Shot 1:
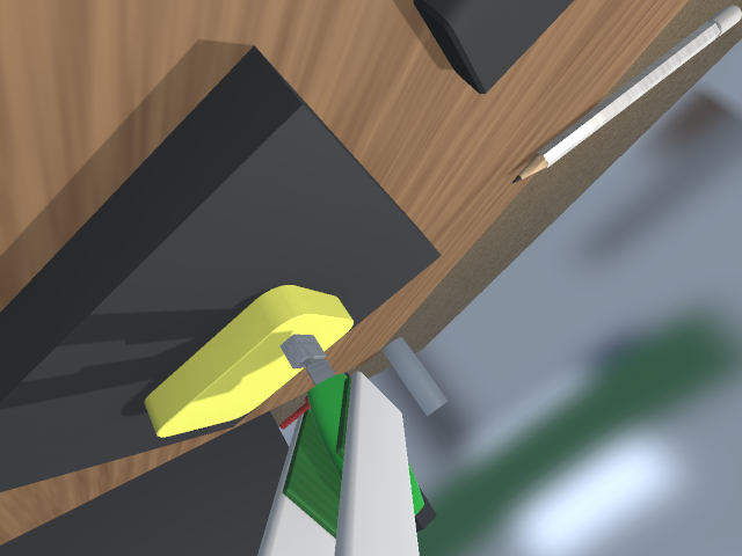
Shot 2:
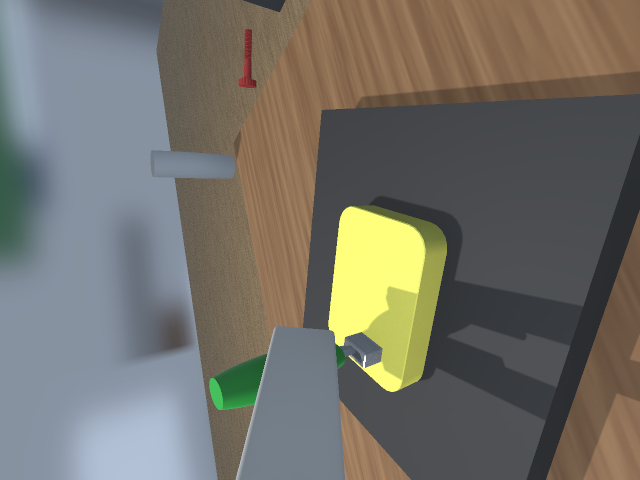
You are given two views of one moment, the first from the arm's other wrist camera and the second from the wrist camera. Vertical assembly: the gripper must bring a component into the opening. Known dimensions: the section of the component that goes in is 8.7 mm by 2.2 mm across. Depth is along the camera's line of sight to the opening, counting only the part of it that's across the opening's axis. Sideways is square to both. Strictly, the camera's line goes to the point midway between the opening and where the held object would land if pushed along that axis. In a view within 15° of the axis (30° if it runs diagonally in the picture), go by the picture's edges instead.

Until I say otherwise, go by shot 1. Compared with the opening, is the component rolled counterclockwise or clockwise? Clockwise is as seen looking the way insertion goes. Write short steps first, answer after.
Across its tip, its midline runs from (305, 366) to (322, 360)
Matched to the opening, that would run from (308, 363) to (319, 362)
So it's rolled about 25° counterclockwise
Answer: counterclockwise
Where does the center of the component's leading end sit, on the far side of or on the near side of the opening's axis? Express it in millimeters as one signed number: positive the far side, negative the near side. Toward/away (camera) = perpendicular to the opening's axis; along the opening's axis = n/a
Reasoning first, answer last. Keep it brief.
Shot 1: tip at (314, 363), opening at (310, 362)
Shot 2: tip at (349, 348), opening at (353, 352)
Let g be the gap along the axis, d the offset away from shot 1's camera, and s the offset to the right in shot 1
s ≈ 0.8 mm
In shot 1 it looks 0.7 mm out along the axis: 0.96 g + 0.26 d = 0.7
In shot 2 it looks -1.8 mm across the axis (down is positive): -0.93 d + 0.36 s = -1.8
Solving: g = 0.1 mm, d = 2.2 mm
Answer: 2.2
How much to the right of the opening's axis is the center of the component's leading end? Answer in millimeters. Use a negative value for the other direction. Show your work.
Tip at (314, 363), opening at (310, 362)
Gap along the axis ≈ 0.1 mm
Pushed straight in, it lands at (313, 362)
Its miss has a component of 2.7 px right
Scale that way ≈ 3.24 px/mm
Offset = 2.7 / 3.24 = 0.8 mm
Answer: 0.8
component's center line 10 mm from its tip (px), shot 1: (330, 390)
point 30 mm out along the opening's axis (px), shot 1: (362, 449)
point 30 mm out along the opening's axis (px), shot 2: (282, 377)
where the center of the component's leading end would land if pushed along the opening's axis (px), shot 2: (349, 348)
